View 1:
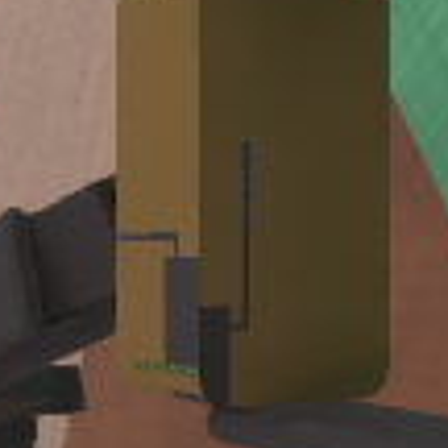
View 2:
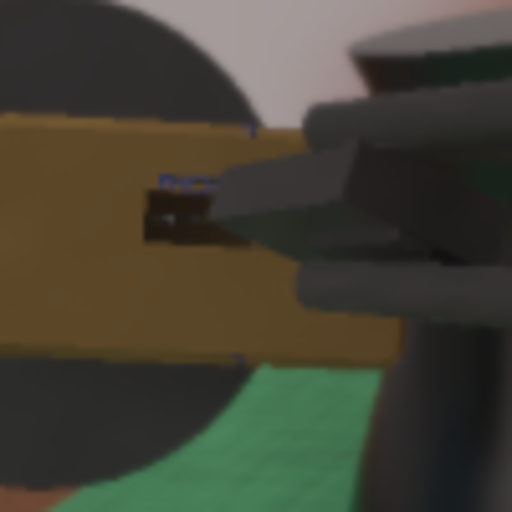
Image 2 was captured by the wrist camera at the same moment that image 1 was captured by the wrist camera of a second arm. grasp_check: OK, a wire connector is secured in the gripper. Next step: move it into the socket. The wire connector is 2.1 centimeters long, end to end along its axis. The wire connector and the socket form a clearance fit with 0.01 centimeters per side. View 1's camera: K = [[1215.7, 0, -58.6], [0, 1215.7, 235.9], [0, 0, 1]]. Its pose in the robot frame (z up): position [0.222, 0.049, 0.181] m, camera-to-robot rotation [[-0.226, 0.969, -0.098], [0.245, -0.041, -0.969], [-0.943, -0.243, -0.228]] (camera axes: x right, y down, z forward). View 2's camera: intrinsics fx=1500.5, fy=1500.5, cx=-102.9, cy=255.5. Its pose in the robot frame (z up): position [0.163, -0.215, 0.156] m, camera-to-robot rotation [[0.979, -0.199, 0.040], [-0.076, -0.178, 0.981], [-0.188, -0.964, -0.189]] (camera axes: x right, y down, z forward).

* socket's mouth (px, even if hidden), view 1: (182, 202)
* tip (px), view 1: (128, 226)
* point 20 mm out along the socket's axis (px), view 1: (89, 206)
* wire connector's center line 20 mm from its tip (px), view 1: (40, 268)
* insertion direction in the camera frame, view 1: [0.40, 0.00, -0.92]
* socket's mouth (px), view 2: (211, 219)
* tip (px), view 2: (273, 222)
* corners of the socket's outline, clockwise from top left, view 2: (145, 189), (280, 196), (277, 249), (143, 243)
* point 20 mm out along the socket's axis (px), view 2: (272, 217)
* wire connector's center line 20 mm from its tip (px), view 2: (416, 204)
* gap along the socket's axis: 11.5 mm
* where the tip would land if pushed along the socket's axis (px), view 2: (238, 223)
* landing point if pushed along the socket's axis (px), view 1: (184, 226)
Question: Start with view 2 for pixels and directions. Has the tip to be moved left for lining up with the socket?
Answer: yes
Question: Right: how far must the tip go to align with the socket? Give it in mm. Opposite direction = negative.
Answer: -2.6
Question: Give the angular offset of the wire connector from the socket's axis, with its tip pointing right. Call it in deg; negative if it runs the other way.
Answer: -15.8
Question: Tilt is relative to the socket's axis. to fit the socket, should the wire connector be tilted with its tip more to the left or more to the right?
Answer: right
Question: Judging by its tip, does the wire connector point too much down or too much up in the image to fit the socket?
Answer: down
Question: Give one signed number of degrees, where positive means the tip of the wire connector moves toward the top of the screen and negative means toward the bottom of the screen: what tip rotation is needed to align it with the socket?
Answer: 3.5
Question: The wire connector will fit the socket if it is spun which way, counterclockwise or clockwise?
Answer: counterclockwise
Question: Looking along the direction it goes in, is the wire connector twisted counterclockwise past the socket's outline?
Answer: No.
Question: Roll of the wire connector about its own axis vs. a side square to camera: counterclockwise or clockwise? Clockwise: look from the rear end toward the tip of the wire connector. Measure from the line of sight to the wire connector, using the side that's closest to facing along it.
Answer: clockwise
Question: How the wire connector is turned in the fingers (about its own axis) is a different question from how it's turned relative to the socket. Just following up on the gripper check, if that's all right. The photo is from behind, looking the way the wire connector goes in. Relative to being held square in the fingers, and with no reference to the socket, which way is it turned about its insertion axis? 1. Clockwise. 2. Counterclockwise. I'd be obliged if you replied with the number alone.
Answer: 1
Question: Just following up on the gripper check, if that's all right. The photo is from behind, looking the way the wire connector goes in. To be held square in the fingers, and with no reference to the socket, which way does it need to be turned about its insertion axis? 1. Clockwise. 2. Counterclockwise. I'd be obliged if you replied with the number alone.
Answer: 2
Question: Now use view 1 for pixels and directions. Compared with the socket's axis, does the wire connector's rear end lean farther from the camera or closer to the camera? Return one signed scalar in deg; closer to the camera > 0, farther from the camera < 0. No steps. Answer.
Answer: +4.9
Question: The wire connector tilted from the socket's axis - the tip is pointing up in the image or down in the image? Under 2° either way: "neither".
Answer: up
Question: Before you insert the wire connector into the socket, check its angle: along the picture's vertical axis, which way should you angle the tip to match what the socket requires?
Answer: Down
